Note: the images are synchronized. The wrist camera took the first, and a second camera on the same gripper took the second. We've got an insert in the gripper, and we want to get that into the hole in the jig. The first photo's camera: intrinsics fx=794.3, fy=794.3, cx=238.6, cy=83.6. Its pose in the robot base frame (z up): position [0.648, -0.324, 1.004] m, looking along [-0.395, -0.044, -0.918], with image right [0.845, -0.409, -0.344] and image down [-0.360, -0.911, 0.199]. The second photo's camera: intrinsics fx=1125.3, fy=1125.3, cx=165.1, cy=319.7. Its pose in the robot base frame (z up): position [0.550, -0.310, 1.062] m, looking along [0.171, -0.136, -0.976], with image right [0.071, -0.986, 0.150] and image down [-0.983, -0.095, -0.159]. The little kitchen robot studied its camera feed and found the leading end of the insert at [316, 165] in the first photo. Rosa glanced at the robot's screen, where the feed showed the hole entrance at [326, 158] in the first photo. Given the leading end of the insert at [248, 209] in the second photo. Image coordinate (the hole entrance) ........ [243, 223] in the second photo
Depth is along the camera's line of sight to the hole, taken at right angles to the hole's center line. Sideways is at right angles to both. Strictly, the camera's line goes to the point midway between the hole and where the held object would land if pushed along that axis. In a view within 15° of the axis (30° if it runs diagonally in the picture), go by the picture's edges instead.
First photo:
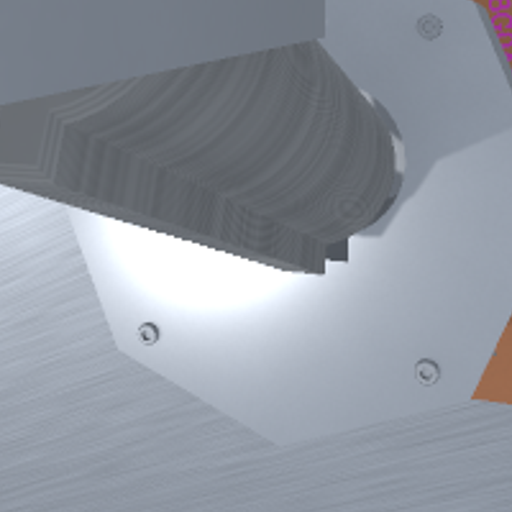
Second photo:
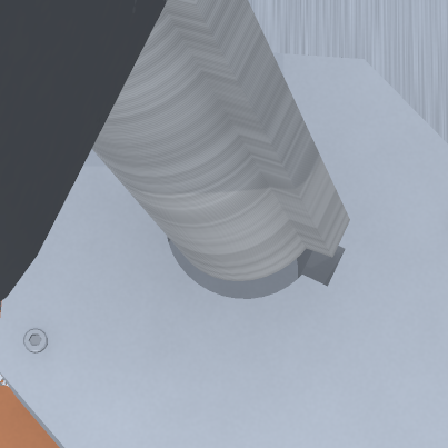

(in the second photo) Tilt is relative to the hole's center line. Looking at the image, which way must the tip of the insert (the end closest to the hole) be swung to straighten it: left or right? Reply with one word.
left
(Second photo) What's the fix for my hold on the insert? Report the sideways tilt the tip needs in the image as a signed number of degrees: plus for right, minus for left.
-21°
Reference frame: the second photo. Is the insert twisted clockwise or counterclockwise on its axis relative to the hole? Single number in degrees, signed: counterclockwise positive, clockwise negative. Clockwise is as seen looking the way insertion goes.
0
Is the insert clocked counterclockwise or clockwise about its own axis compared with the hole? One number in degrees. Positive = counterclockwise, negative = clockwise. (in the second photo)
0
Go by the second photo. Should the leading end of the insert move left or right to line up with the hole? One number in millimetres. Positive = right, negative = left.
0
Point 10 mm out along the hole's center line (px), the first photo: [311, 167]
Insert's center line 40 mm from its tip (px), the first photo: [219, 94]
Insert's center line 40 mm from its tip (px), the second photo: [171, 93]
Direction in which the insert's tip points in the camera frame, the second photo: [0.33, 0.31, 0.89]
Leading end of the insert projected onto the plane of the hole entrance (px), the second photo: [244, 222]
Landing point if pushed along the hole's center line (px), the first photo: [327, 159]
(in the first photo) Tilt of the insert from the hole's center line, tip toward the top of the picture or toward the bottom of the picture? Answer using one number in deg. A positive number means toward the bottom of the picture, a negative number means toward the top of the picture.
20
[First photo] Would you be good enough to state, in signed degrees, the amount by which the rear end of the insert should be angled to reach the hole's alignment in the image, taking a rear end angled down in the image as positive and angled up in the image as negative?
+20°
